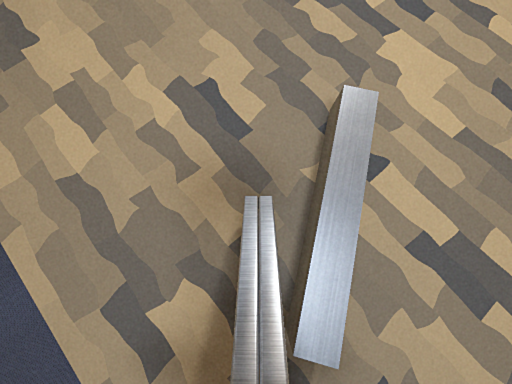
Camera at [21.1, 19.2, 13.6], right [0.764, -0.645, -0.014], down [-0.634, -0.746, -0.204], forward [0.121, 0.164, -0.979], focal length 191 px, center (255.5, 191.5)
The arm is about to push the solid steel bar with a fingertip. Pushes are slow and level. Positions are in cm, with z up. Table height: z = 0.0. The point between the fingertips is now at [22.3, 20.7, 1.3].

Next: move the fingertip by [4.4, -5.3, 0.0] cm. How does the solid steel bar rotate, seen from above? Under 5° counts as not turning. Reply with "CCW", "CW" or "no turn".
CCW
